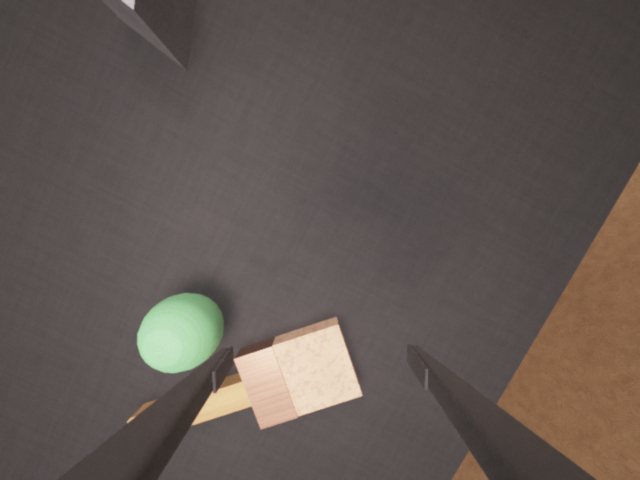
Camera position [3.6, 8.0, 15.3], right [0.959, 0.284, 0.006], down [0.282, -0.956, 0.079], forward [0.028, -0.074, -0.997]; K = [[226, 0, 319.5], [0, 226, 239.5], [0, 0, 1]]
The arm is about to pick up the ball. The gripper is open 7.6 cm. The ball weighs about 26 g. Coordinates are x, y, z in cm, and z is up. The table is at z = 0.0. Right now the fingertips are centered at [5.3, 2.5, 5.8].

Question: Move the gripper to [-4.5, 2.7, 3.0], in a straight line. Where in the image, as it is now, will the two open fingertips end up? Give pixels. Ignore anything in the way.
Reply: [81, 273] and [219, 271]

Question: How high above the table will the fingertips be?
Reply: 3.0 cm

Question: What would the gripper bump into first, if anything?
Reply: Nothing

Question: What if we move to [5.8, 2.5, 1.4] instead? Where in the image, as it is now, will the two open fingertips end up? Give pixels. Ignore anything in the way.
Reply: [268, 315] and [388, 314]

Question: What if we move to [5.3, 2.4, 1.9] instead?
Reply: [256, 319] and [381, 317]

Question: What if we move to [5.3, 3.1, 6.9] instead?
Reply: [226, 358] and [422, 355]

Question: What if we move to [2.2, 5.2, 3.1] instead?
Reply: [209, 265] and [349, 263]
